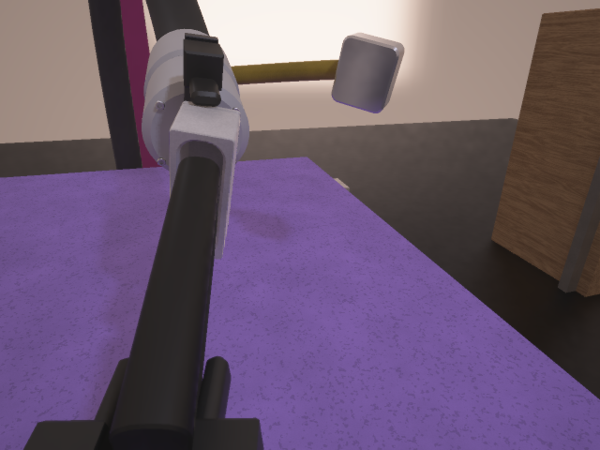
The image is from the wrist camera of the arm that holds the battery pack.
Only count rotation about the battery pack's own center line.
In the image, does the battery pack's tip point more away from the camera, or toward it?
Away
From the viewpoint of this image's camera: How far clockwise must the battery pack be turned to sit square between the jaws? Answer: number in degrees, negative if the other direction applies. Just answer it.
-12
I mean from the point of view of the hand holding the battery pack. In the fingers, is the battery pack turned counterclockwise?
No
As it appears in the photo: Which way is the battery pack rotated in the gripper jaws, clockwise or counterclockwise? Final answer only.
Clockwise
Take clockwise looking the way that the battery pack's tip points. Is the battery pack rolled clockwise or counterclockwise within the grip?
Clockwise
